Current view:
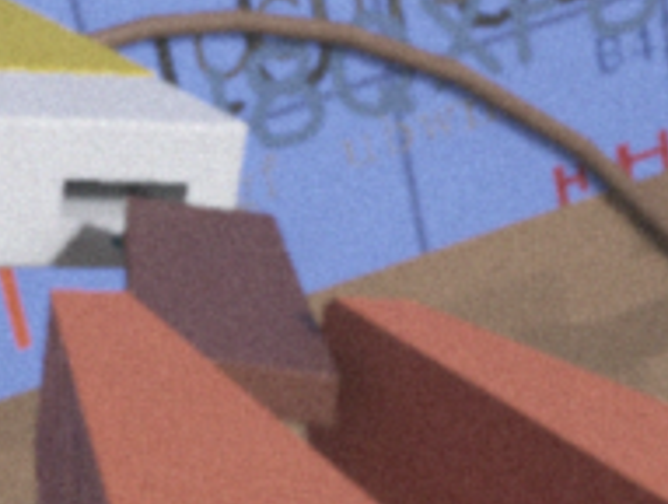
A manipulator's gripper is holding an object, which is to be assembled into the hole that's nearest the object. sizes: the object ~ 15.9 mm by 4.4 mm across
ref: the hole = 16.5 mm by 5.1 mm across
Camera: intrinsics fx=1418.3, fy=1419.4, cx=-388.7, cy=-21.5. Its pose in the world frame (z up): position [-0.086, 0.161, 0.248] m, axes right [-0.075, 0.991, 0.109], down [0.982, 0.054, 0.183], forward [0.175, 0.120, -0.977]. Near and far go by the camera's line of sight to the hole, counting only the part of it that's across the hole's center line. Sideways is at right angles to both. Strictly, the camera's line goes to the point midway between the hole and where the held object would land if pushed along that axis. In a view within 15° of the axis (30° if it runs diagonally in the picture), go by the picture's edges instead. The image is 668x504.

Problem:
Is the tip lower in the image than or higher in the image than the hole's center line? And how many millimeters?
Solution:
2.8 mm higher

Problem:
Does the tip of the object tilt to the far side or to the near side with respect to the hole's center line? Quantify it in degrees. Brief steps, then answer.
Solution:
Tip at (197, 222)
30 mm back along its center line: (215, 311)
If it were straight, that would be at (358, 333)
The difference has a component of 105.1 px to the near side
At about 9.21 px/mm, that's 105.1 / 9.21 = 11.4 mm
Its rear end leans asin(11.4 / 30) = 22° that way, so its tip points to the far side
Answer: 22 degrees to the far side

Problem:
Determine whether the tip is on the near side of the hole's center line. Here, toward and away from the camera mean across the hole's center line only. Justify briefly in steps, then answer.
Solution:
Tip at (197, 222), hole at (124, 199)
Gap along the axis ≈ 11.9 mm
Pushed straight in, it lands at (147, 189)
Its miss has a component of 12.4 px to the far side
Scale that way ≈ 7.31 px/mm
Offset = 12.4 / 7.31 = 1.7 mm
Answer: no

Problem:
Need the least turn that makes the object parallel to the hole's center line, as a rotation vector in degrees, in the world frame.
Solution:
[-26, 1, 0]

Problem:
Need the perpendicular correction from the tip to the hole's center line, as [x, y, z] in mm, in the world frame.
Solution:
[1.5, -2.9, 0.0]

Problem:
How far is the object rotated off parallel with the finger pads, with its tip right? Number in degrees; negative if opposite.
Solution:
19
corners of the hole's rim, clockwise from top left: (63, 178), (190, 182), (184, 221), (58, 217)
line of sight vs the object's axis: 16 degrees
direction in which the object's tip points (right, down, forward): [0.33, -0.12, 0.94]
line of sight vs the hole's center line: 32 degrees
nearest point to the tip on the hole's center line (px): (171, 234)
